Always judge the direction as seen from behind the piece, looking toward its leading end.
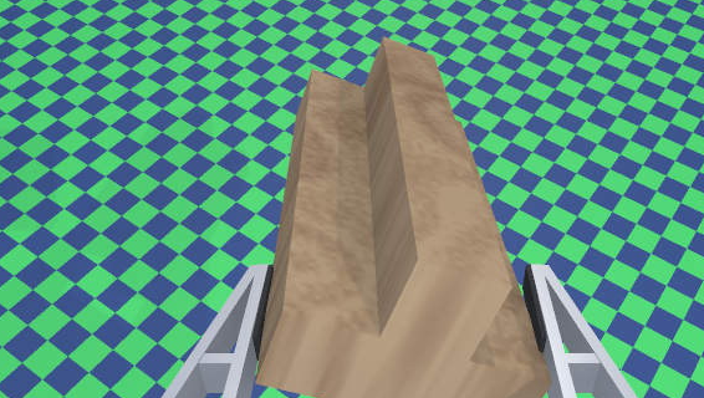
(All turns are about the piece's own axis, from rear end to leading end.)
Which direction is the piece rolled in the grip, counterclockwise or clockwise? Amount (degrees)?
Clockwise, 22 degrees
